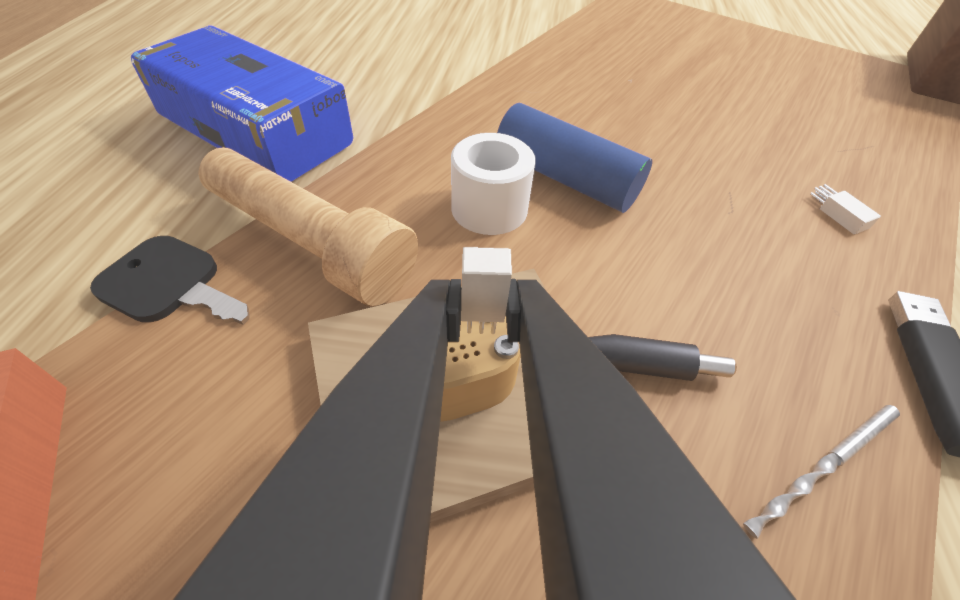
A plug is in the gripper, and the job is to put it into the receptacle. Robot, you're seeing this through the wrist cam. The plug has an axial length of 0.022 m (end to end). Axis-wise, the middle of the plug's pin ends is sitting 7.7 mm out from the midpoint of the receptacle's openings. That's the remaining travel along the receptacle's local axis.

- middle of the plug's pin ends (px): (481, 326)
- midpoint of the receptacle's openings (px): (464, 351)
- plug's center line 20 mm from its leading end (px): (486, 268)
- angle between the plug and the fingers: 63°
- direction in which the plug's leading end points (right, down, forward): [-0.05, 0.59, 0.81]
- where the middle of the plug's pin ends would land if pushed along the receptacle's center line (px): (479, 346)

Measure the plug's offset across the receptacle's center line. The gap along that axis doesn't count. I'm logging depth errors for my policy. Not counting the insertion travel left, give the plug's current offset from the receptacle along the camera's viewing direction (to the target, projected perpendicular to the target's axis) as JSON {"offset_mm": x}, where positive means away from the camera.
{"offset_mm": 1.5}

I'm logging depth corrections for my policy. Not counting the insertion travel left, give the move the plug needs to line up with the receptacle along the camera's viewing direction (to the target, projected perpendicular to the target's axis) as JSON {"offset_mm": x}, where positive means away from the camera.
{"offset_mm": -1.5}

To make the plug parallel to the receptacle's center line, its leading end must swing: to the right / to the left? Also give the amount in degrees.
0°

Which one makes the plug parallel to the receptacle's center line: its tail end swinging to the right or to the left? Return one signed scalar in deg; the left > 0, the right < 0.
0

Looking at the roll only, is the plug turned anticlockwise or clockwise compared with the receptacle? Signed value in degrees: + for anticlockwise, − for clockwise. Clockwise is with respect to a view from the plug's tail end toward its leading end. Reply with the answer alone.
-19

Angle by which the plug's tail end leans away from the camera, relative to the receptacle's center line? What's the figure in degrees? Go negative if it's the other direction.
-3

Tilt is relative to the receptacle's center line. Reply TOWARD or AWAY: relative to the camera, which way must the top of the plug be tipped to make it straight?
AWAY

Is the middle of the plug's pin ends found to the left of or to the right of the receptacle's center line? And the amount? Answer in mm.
right, 3.4 mm

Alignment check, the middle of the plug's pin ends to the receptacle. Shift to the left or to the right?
left

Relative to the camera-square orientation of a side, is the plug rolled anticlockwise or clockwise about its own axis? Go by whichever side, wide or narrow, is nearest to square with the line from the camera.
anticlockwise

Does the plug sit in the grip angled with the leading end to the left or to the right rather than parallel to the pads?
left
